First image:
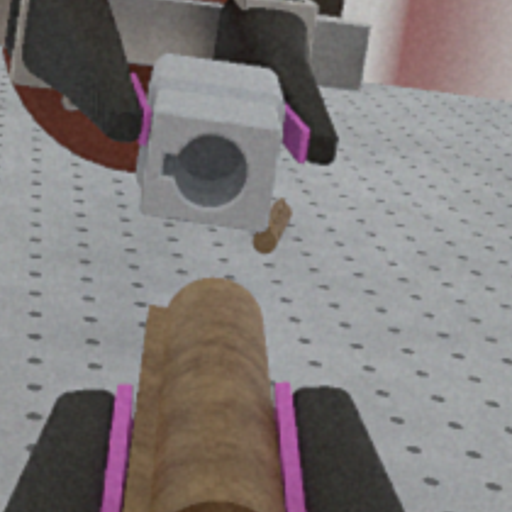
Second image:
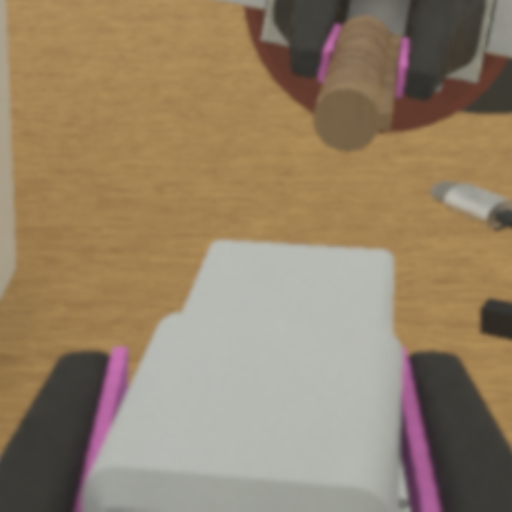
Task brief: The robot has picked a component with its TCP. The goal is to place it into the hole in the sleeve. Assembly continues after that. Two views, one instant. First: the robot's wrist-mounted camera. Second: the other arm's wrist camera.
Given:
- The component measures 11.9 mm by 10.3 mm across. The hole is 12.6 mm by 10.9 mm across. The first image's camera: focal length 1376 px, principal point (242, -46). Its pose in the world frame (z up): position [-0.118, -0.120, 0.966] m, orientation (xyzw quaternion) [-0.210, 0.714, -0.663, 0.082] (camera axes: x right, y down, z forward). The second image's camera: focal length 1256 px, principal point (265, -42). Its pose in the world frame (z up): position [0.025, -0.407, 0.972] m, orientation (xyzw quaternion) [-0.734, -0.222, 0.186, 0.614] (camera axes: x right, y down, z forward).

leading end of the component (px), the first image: (213, 326)
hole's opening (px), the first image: (210, 172)
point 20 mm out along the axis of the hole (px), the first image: (211, 209)
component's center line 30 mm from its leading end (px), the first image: (214, 461)
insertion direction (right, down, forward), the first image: [-0.03, -0.09, 1.00]
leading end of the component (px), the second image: (346, 120)
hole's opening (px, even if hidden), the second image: (301, 314)
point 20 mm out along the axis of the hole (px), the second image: (319, 236)
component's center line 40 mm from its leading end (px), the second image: (362, 51)
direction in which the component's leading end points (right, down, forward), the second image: [-0.14, 0.20, -0.97]
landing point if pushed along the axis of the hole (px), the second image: (299, 314)
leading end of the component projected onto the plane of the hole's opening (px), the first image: (211, 172)
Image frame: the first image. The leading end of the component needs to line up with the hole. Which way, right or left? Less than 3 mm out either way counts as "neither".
neither
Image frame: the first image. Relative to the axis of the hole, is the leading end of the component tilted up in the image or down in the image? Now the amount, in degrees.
0°
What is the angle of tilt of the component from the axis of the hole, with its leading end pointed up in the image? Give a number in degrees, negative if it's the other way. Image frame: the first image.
0
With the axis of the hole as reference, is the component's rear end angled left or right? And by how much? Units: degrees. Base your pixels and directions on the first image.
0°
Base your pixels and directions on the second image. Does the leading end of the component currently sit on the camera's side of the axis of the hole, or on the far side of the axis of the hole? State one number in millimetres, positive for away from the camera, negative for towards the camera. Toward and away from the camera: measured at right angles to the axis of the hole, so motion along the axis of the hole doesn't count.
0.1
